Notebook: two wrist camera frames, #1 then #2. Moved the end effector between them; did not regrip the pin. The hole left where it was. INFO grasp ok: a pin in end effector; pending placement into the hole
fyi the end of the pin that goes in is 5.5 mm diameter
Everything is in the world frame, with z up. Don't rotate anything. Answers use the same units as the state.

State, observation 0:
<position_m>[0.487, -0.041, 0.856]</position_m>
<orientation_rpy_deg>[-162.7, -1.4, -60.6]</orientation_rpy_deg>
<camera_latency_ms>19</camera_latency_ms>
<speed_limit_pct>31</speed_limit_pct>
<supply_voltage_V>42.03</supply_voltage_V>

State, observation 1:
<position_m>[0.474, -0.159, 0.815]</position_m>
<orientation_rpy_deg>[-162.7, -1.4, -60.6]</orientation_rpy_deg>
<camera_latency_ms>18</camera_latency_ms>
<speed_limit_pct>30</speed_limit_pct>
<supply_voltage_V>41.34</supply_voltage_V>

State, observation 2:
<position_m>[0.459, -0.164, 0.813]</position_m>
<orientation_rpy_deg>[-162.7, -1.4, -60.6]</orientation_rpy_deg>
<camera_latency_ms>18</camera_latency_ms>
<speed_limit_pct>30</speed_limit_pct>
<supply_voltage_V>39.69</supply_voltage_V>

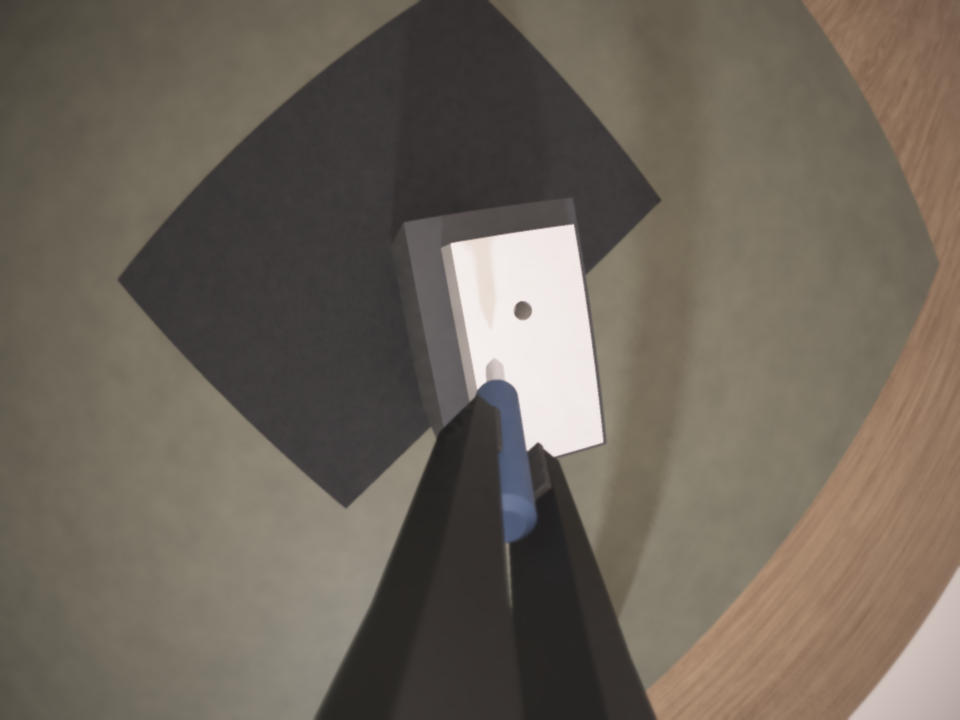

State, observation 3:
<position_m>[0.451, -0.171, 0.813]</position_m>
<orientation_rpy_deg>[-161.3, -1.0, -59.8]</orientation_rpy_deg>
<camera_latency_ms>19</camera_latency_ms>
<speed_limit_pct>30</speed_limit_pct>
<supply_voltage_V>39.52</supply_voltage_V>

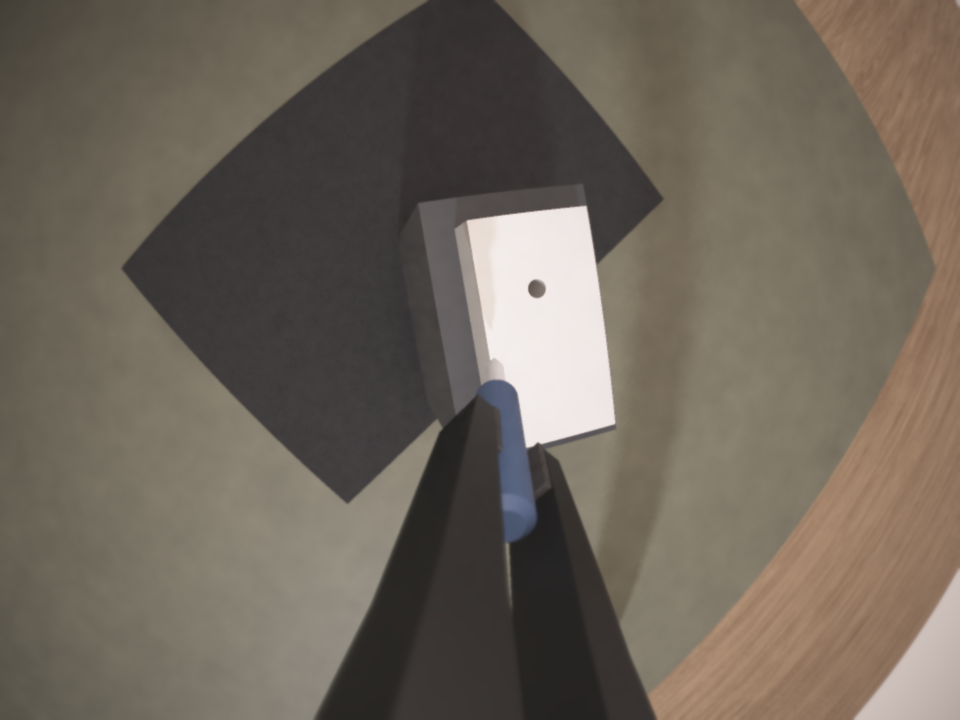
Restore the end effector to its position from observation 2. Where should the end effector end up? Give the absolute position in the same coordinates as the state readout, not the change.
[0.459, -0.164, 0.813]
